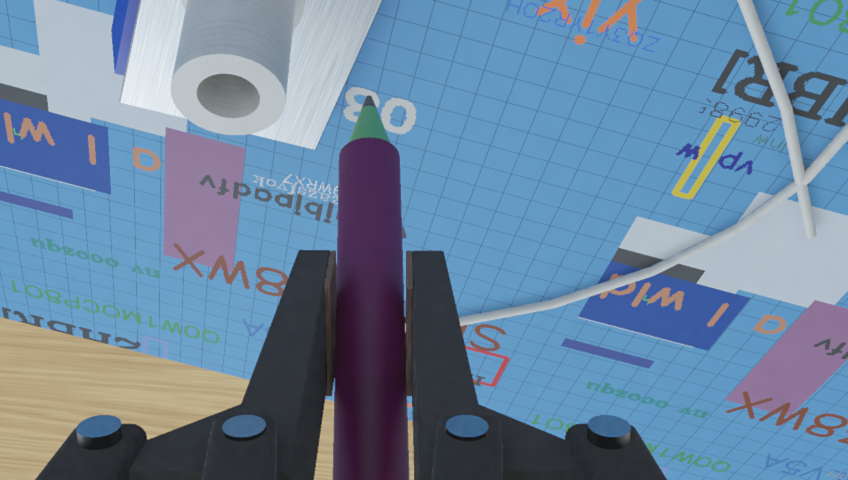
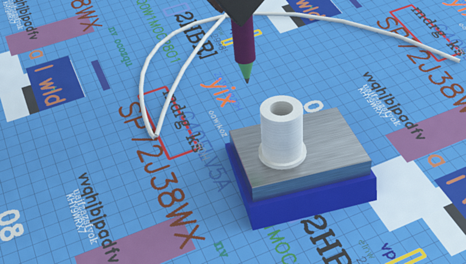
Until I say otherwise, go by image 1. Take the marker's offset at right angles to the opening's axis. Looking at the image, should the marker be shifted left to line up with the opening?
Yes

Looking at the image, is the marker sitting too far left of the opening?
No

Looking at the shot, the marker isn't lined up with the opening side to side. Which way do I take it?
Left

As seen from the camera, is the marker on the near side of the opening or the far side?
near

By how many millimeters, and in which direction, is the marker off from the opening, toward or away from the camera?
6 mm toward the camera

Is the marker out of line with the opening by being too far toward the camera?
Yes
